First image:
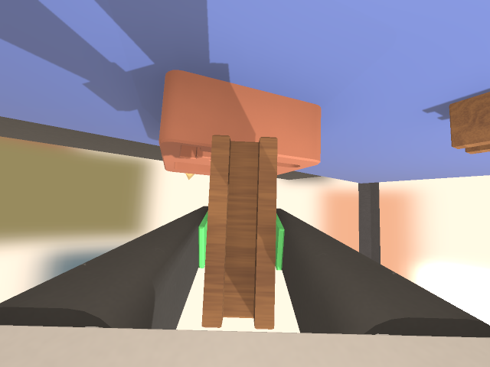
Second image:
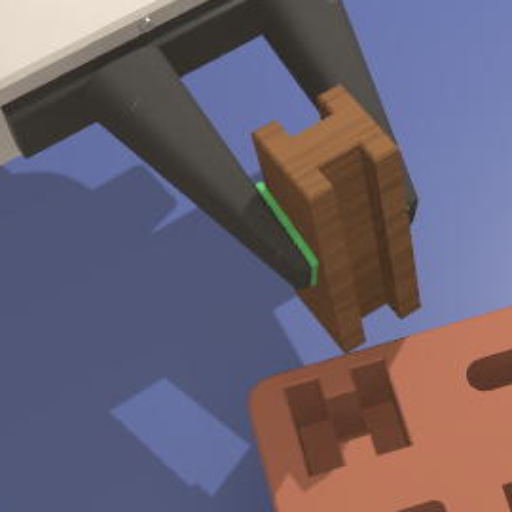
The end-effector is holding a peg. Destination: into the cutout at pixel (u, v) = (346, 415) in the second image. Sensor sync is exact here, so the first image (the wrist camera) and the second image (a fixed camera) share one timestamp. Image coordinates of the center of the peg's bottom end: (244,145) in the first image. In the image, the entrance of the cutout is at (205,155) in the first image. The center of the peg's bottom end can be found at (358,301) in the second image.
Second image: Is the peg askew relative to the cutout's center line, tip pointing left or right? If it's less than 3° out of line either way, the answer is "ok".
ok
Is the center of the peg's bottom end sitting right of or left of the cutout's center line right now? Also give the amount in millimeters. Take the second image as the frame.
right, 12 mm
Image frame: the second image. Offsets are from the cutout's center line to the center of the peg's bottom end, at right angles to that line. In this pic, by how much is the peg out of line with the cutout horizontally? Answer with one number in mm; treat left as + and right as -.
-12 mm
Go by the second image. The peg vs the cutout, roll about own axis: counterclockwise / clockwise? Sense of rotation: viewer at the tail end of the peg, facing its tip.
counterclockwise
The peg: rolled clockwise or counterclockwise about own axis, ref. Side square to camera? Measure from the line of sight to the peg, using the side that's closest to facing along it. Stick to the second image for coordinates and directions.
counterclockwise
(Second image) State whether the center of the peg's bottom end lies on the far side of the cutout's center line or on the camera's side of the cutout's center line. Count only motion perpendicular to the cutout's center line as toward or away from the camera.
far side
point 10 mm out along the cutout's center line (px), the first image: (204,170)
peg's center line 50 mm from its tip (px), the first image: (240,247)
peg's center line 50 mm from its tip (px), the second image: (338,205)
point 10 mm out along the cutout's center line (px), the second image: (342,399)
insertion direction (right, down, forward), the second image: [0.01, 0.47, 0.88]
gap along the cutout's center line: 1 mm
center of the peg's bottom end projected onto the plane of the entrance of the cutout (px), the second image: (358,303)
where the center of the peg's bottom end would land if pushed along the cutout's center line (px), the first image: (244,142)
